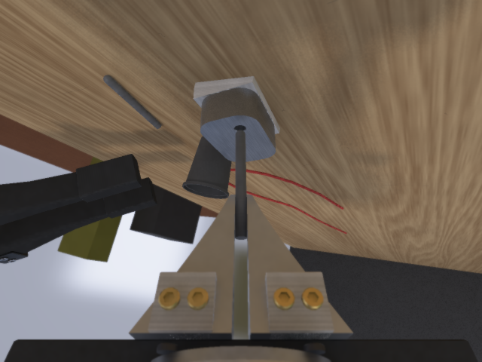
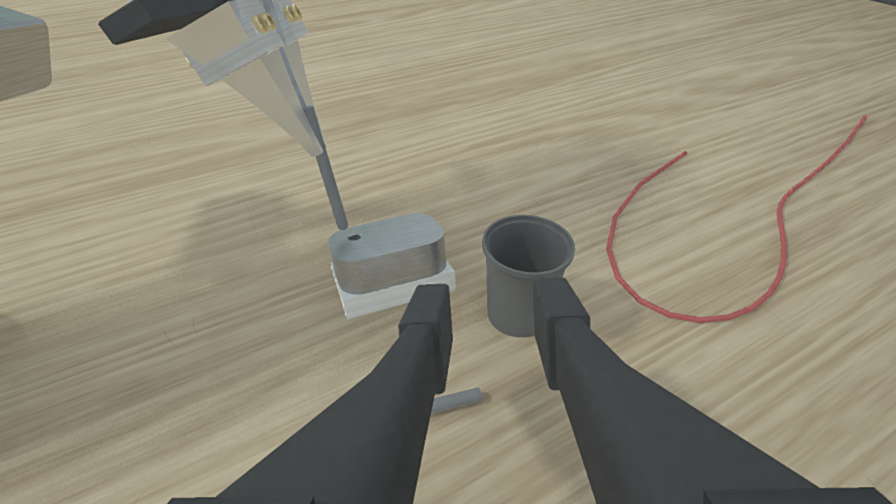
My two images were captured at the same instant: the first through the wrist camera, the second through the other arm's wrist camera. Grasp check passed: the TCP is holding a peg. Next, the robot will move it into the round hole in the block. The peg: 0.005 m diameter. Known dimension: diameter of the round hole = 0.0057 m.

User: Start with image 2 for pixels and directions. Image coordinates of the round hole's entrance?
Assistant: (354, 237)
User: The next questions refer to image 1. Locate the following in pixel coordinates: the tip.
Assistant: (240, 131)
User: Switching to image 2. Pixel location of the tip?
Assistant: (343, 229)
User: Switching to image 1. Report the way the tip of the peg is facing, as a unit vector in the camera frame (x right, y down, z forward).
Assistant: [-0.01, -0.89, 0.46]
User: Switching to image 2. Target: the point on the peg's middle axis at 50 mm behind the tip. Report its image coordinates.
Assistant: (309, 116)
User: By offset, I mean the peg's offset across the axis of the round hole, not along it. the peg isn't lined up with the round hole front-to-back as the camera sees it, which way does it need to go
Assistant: forward, toward the camera
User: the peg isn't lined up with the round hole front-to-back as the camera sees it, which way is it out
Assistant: back, away from the camera
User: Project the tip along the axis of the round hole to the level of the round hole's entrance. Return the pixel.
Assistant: (345, 237)
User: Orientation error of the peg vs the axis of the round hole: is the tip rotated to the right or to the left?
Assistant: right
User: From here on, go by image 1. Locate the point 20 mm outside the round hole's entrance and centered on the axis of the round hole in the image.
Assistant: (240, 164)
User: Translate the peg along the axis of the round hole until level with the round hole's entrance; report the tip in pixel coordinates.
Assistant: (240, 124)
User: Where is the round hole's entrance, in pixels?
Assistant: (240, 128)
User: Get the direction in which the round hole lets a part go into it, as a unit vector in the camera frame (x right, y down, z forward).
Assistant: [0.00, -0.93, 0.37]
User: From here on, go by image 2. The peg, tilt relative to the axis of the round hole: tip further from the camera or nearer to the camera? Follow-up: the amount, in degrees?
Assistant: nearer, 2°
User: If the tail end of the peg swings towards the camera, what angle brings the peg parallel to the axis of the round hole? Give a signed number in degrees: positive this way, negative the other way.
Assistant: +2
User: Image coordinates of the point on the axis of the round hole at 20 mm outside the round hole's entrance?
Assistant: (347, 195)
